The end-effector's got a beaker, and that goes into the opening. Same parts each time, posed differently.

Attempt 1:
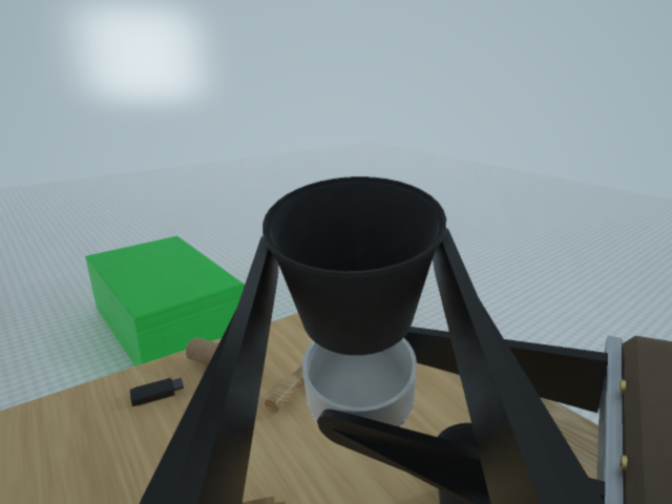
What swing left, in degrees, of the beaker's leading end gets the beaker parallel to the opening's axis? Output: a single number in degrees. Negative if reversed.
0

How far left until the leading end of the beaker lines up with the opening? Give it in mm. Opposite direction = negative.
0.0

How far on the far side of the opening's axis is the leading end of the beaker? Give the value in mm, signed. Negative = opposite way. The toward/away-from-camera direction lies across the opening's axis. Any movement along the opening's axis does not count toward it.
0.0

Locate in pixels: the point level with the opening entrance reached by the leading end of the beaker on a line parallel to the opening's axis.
(359, 361)

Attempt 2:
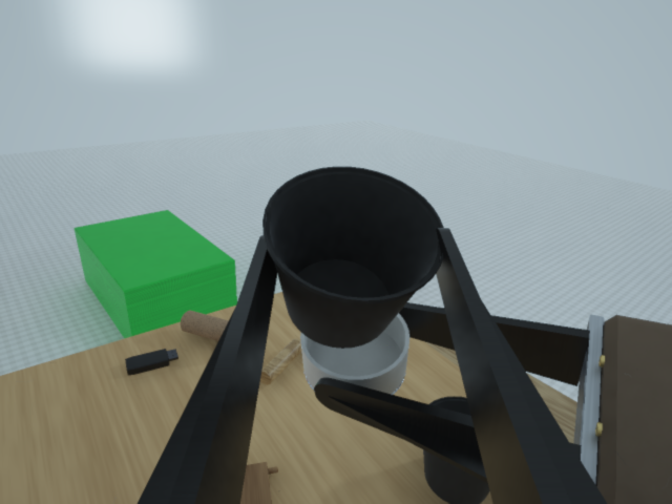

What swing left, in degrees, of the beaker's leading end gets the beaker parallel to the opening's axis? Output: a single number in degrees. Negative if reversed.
-8

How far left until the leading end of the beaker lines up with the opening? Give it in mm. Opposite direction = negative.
-7.2

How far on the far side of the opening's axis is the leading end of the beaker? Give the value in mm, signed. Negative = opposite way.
-5.3

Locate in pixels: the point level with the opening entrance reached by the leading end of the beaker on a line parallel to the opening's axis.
(340, 342)

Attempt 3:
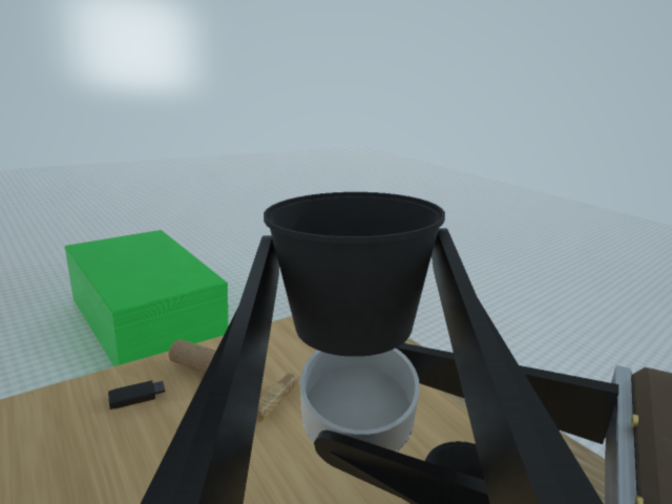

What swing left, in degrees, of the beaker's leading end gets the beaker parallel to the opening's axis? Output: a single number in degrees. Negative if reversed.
2

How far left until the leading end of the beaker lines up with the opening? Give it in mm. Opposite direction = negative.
-3.8

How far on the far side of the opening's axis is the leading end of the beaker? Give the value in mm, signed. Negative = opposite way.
1.4

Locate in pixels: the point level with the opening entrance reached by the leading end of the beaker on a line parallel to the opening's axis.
(351, 377)

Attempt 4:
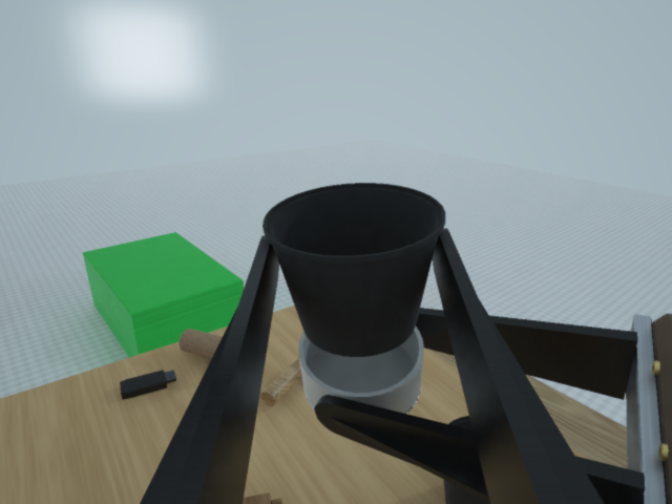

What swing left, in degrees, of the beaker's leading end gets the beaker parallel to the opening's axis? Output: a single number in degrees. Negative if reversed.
1

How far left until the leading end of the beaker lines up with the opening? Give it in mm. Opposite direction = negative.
-0.4

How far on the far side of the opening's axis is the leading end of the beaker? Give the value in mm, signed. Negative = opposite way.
3.8

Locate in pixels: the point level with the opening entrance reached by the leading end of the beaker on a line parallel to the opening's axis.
(359, 337)

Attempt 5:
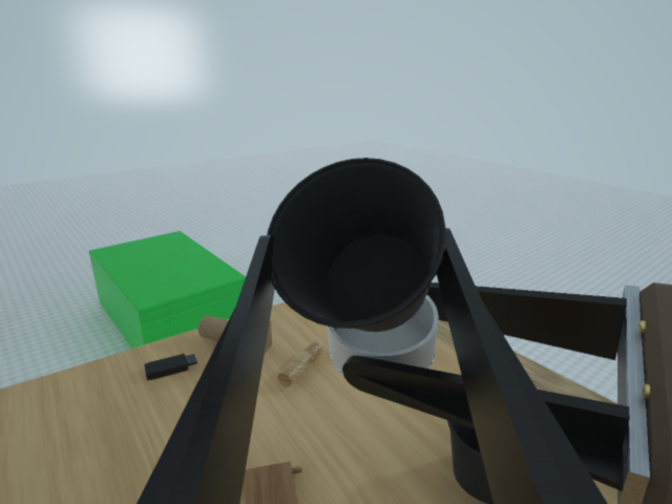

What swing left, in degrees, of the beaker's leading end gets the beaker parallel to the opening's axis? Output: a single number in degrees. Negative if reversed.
11

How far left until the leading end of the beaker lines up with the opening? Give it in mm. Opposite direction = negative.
-2.6

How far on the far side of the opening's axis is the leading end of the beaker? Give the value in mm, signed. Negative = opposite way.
-0.2

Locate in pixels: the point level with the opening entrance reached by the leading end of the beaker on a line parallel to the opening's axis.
(376, 313)

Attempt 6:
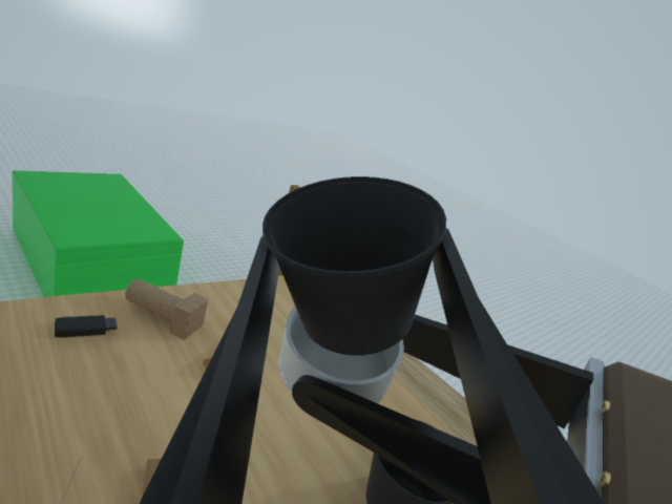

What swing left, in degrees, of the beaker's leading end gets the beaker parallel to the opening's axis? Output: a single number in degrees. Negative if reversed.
15

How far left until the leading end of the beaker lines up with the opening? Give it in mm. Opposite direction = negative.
2.0

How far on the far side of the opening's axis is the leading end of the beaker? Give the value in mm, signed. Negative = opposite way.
1.4

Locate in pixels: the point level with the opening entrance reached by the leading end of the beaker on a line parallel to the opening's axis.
(350, 332)
